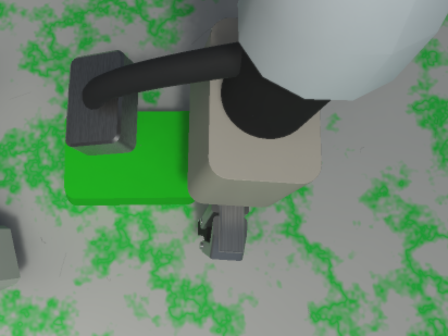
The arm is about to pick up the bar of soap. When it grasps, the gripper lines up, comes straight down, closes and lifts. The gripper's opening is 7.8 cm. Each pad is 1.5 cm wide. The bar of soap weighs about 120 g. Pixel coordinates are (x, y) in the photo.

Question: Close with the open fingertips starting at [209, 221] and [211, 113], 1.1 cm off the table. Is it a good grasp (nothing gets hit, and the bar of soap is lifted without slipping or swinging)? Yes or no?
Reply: No
